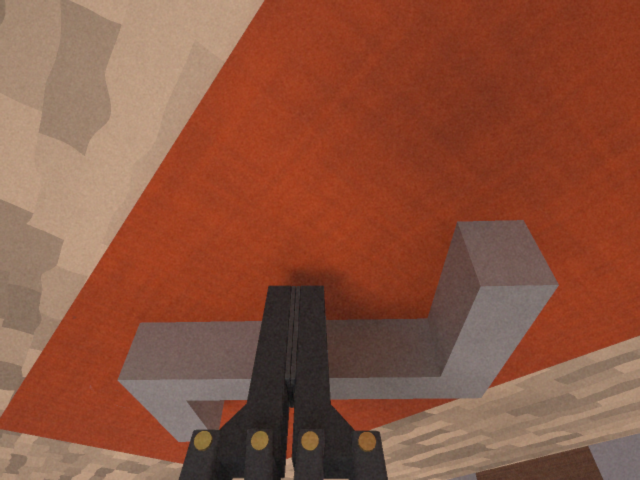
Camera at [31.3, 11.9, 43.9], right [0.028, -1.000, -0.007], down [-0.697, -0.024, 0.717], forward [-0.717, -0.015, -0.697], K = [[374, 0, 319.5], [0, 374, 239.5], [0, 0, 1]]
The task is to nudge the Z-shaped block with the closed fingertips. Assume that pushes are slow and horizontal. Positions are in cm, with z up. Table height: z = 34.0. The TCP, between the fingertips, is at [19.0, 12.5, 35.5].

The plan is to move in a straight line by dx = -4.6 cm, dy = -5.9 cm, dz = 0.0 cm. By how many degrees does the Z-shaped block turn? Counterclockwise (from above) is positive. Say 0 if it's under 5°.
-13

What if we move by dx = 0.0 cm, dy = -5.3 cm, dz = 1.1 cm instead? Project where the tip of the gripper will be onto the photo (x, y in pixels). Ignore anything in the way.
[437, 332]

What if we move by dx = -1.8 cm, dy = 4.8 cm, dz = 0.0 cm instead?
[185, 326]

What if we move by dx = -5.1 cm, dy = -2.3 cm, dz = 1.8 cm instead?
[348, 402]

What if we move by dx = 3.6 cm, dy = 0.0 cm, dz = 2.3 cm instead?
[291, 298]
